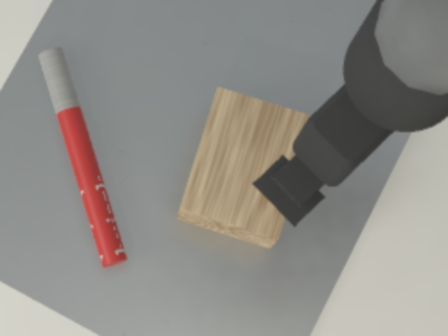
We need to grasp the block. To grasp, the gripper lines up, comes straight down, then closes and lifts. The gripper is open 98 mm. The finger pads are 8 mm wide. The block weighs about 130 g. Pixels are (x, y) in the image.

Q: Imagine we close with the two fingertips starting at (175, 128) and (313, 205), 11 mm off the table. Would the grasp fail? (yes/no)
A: no
